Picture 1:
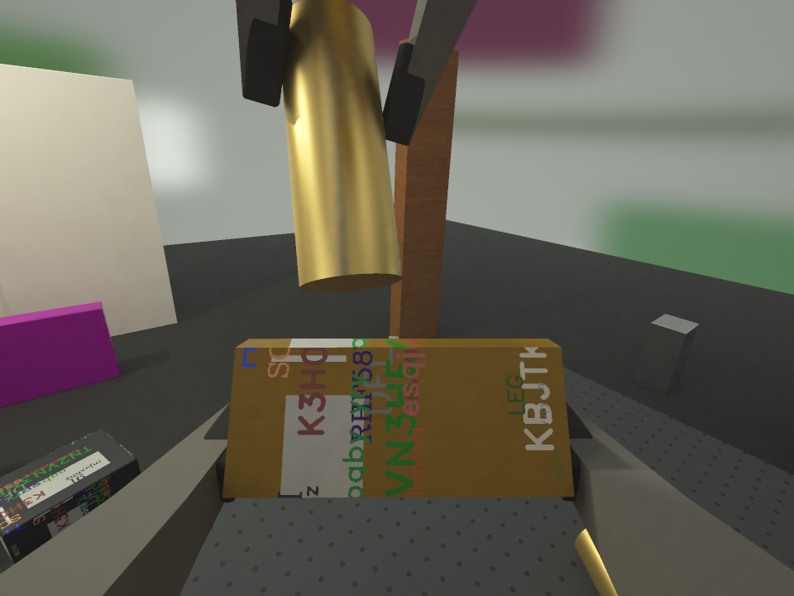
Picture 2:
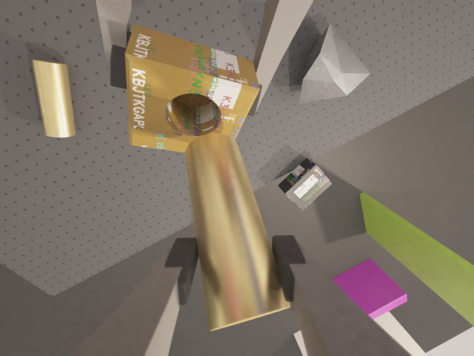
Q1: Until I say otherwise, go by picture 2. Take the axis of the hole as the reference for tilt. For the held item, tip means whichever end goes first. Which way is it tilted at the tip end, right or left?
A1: left
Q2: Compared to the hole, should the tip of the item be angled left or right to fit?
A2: Right.
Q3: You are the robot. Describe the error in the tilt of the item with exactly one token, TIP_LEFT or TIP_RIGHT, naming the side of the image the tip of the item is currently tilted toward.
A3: TIP_LEFT
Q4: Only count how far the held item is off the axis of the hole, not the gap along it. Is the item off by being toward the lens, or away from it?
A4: Away from the lens, 8.9 mm.
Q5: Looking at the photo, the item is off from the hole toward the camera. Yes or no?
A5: No
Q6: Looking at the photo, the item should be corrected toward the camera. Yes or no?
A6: Yes
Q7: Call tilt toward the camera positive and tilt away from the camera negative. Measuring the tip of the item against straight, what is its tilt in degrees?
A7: -2°
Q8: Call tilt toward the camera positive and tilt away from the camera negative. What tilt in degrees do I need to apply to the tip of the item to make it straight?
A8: +2°
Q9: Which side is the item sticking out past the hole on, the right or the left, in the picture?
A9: right
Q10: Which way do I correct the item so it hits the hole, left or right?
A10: left
